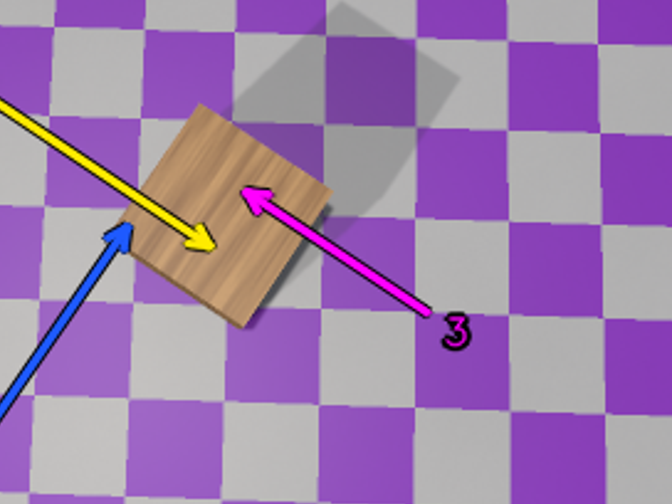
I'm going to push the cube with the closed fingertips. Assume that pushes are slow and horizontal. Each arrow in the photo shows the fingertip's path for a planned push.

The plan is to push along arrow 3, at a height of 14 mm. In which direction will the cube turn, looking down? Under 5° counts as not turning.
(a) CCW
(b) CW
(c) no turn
a

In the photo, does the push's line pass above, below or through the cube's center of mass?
Above it

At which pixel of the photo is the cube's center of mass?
[220, 222]

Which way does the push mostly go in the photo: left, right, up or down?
left

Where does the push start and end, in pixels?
From [427, 312] to [246, 192]
